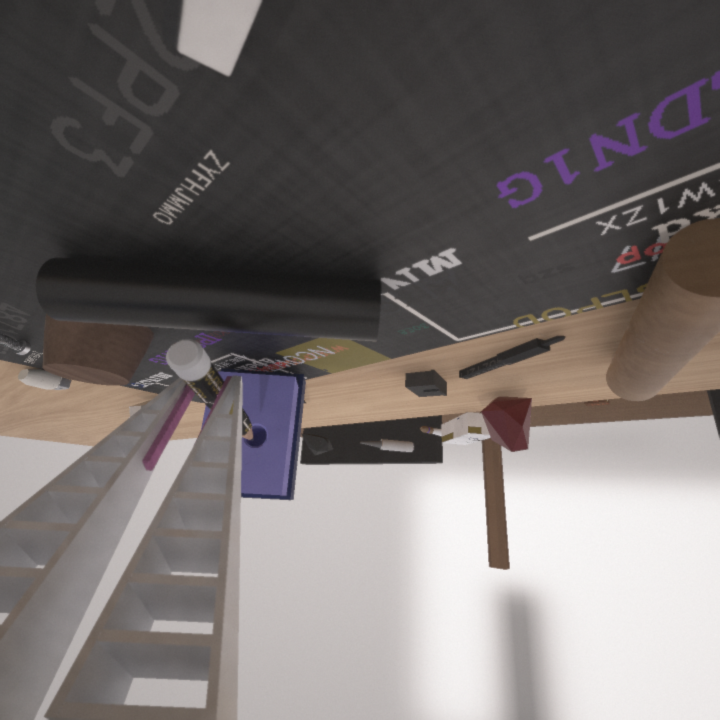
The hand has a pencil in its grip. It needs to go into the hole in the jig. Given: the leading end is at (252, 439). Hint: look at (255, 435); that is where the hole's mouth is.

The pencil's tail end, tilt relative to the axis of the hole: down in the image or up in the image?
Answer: Up
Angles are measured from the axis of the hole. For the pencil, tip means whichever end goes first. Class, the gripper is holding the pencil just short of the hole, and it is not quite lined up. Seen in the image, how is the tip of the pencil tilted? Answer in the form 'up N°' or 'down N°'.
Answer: down 7°
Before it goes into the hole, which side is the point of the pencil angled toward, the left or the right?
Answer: It's angled toward the right.
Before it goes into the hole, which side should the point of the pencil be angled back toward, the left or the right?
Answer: It should be angled back toward the left.
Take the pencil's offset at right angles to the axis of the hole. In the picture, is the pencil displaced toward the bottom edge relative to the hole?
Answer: Yes
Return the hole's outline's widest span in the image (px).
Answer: 22
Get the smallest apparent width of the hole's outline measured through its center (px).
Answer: 20
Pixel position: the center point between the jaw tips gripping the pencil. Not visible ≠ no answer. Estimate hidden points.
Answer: (214, 378)
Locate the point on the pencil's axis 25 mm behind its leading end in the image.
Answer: (240, 424)
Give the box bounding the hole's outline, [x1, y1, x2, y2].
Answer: [244, 425, 266, 446]
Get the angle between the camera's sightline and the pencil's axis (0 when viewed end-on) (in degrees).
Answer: 20
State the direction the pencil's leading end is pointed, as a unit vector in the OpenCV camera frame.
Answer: [-0.04, 0.45, 0.89]
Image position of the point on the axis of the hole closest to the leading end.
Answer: (251, 432)
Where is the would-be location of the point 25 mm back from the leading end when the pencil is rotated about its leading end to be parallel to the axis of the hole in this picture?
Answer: (241, 431)
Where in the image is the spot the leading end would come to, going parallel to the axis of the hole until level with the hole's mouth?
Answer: (256, 443)
